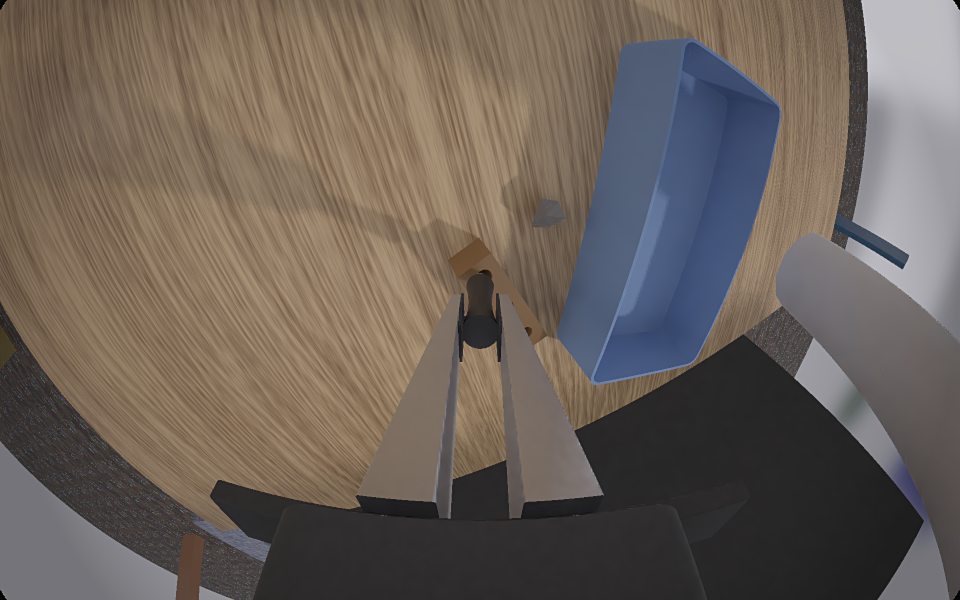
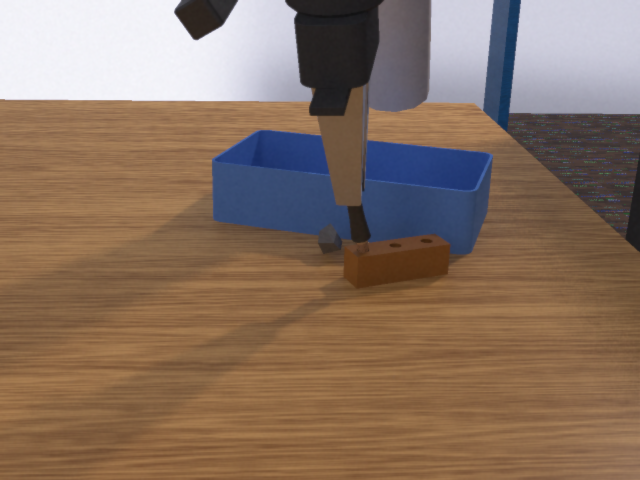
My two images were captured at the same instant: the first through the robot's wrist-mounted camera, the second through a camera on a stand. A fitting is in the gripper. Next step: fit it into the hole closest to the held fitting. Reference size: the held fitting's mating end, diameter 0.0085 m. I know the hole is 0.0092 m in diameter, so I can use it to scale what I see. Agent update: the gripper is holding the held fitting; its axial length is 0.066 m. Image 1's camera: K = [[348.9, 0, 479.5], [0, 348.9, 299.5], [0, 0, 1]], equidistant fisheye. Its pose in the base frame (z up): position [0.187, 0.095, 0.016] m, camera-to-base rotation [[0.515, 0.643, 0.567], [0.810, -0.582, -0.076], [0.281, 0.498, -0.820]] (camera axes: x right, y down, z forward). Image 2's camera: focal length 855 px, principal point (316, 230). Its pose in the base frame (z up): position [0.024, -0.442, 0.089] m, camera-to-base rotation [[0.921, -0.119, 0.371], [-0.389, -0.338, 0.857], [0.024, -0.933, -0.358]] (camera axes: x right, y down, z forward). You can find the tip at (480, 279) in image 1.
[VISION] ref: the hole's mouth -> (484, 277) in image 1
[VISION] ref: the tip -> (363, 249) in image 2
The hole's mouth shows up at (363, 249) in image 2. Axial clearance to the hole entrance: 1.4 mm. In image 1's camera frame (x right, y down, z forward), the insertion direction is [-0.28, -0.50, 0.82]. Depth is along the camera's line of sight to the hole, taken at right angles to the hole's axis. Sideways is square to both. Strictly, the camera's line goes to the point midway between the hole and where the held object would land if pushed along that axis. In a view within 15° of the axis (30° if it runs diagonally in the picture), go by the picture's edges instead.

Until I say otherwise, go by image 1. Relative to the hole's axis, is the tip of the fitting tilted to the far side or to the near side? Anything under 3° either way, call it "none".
far side
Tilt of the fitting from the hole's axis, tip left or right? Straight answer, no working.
right
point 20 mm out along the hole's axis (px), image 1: (495, 294)
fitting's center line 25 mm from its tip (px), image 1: (480, 295)
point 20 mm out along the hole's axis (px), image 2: (364, 224)
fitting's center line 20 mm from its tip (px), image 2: (359, 228)
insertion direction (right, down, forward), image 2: [-0.02, 0.93, 0.36]
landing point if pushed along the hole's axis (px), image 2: (363, 251)
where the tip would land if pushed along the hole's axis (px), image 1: (479, 278)
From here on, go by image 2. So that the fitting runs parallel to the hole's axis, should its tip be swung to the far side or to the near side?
near side
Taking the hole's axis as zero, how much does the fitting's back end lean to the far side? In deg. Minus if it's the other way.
-15
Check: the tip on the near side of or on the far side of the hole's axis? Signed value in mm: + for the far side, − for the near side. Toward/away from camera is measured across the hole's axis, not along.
-3
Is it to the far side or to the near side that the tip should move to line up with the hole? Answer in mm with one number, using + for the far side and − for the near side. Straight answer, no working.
3
